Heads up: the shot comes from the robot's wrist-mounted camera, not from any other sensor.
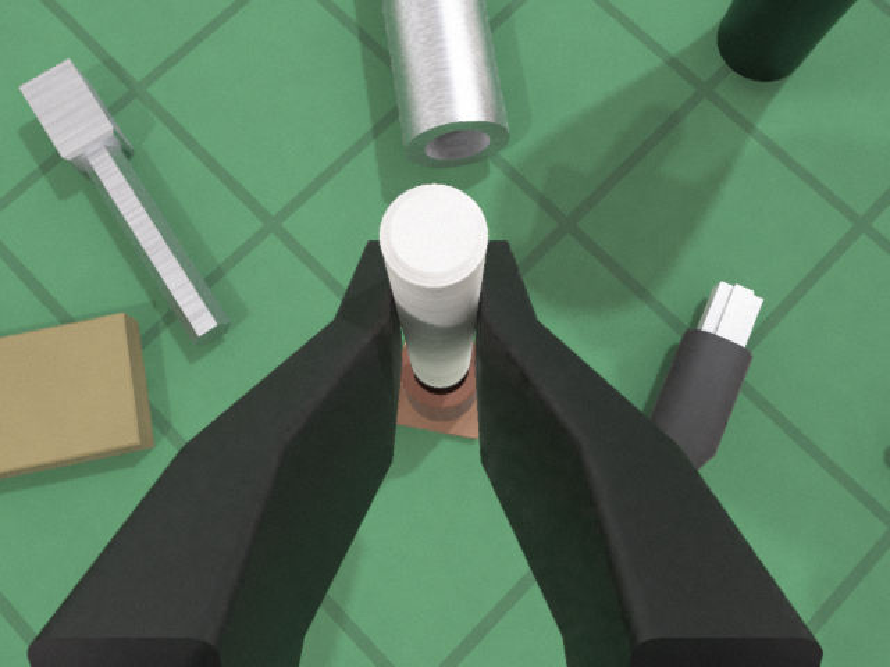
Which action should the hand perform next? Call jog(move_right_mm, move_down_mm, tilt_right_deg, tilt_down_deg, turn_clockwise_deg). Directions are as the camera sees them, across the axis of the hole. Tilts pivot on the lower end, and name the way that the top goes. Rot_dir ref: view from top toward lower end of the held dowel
jog(0.0, -0.1, 0, 0, 0)
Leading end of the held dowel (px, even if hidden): (440, 358)
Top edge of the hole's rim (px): (440, 338)
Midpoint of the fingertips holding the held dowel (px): (438, 306)
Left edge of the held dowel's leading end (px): (417, 358)
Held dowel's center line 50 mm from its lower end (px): (437, 301)
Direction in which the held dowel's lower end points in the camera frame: [0.00, 0.22, 0.98]
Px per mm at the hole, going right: 4.4
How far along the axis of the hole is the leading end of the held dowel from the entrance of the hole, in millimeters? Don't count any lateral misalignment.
Hard to tell when looking along the axis: roughly 0 to 16 mm. A side view would settle it.
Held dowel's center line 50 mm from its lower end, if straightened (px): (437, 301)
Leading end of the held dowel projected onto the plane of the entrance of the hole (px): (440, 367)
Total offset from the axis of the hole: 0.1 mm
